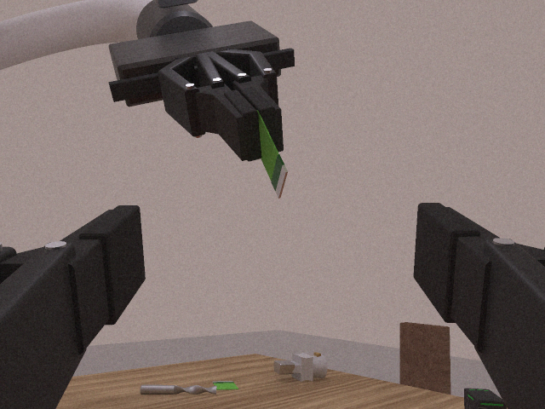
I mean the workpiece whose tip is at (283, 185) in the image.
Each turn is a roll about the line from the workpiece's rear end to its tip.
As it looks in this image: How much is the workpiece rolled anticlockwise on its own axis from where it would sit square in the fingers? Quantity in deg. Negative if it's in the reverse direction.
-1
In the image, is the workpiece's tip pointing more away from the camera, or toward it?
toward
